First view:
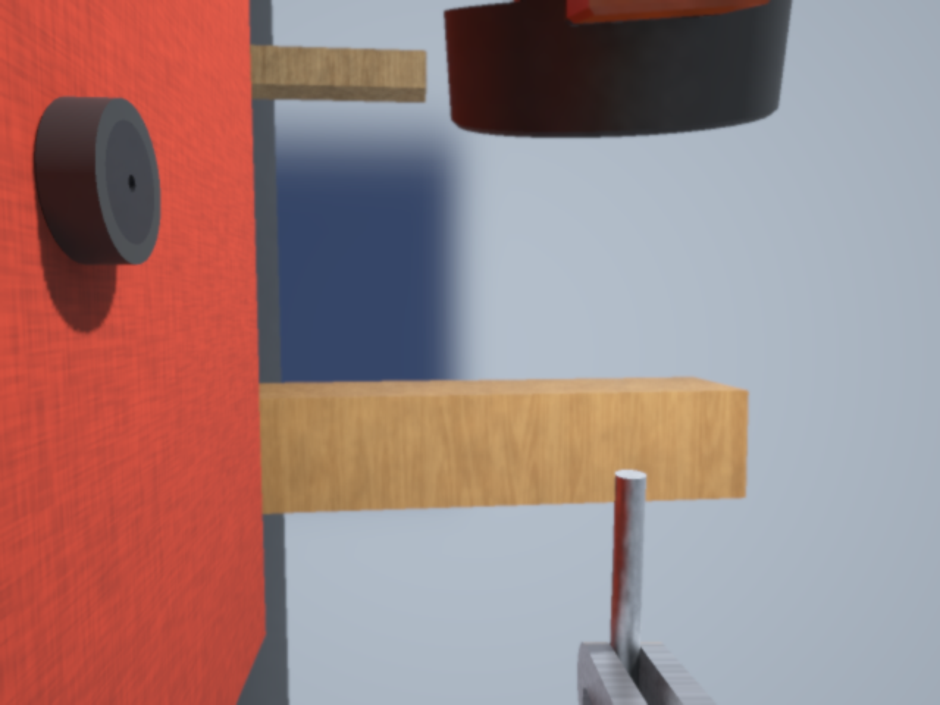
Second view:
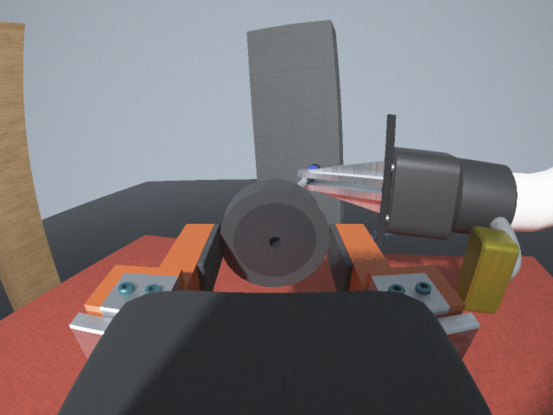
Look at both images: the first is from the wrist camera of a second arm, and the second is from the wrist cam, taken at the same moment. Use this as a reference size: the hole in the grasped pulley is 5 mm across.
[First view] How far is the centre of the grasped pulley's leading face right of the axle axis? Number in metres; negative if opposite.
-0.0051
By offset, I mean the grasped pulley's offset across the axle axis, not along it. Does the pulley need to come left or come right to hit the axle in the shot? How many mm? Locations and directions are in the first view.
Right, 5.1 mm
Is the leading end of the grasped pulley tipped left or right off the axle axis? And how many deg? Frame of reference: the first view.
0°
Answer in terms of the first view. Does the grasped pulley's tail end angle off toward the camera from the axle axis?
yes
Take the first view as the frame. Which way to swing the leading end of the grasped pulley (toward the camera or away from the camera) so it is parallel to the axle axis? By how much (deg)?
toward, 19°
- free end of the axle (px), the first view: (630, 474)
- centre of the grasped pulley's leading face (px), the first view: (607, 115)
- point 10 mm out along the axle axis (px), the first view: (632, 412)
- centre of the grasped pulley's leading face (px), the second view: (273, 227)
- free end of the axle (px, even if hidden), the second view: (296, 189)
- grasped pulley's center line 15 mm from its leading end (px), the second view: (275, 242)
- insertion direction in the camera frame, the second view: [0.27, -0.29, 0.92]
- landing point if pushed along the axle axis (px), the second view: (297, 197)
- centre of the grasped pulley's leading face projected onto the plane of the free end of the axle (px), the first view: (597, 474)
